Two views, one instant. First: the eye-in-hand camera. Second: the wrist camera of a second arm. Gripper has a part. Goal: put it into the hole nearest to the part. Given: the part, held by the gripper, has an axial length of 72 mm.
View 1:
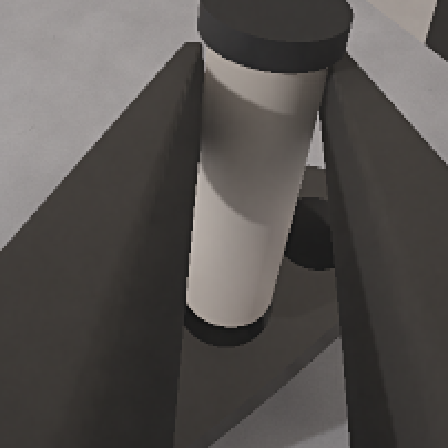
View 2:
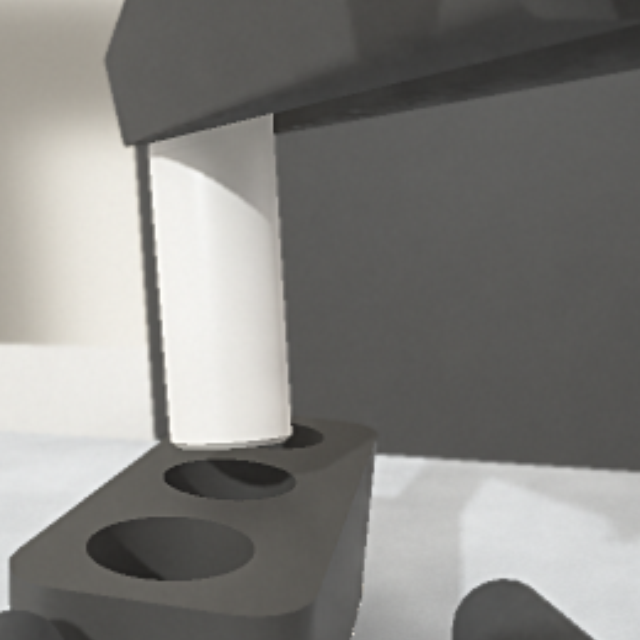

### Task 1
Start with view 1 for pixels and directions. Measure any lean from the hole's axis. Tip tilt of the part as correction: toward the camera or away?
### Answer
As correction, the tip should be tilted 11.7° away from the camera.
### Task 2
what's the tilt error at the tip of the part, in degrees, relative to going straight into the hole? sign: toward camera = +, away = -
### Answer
+11.7°
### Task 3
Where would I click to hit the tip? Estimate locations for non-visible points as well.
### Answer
(227, 293)
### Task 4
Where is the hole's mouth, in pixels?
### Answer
(224, 303)
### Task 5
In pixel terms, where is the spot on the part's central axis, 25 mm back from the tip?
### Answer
(240, 219)
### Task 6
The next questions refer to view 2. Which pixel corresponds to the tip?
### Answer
(231, 443)
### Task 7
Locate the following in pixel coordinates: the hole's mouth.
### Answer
(230, 478)
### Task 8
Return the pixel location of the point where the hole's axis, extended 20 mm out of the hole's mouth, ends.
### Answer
(236, 355)
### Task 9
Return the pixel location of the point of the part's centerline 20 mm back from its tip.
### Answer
(223, 316)
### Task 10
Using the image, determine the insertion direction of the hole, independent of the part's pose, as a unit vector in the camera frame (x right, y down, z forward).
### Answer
[-0.06, 0.95, 0.29]
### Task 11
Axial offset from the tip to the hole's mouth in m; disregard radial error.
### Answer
0.0059 m
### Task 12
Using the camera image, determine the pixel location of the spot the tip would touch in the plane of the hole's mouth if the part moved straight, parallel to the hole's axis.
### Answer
(230, 478)
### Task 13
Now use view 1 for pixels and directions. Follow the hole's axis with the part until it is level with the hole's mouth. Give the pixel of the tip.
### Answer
(224, 303)
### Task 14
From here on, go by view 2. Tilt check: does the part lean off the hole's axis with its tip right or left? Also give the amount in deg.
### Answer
6.7° right
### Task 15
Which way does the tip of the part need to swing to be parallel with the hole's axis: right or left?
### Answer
left
